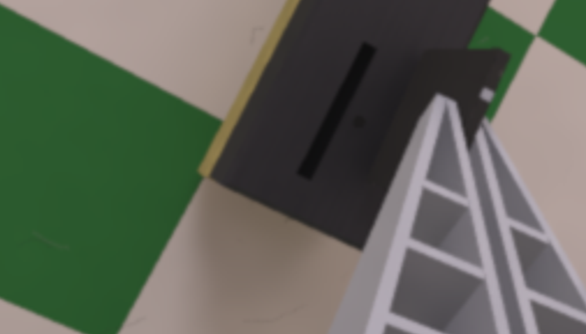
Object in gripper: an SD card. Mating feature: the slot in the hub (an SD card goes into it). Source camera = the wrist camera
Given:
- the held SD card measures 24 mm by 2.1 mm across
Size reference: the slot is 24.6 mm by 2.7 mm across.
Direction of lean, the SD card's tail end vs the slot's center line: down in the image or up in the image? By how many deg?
down, 1 deg
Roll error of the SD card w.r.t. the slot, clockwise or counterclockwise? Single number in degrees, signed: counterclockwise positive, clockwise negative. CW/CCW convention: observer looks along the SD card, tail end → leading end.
2
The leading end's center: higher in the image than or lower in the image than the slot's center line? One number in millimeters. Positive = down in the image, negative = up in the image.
1.1
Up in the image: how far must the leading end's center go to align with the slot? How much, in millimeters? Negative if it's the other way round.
1.1
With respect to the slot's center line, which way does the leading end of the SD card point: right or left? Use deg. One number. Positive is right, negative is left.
-2
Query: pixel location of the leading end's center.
[400, 116]
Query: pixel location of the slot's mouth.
[337, 110]
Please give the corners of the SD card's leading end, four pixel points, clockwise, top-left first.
[424, 49], [434, 54], [376, 185], [365, 180]
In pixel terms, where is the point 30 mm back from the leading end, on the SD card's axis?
[466, 128]
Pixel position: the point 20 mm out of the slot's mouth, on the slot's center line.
[367, 114]
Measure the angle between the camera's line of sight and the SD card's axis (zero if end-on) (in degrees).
18 deg
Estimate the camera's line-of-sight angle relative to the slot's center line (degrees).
13 deg
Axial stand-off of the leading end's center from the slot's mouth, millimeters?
Can't tell exactly from nearly end-on: roughly 0 to 10 mm. A look from the side would settle it.
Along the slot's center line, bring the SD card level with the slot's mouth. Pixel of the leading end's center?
[397, 116]
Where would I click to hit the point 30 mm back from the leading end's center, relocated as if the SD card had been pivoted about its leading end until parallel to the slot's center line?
[460, 125]
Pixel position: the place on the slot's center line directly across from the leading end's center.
[339, 110]
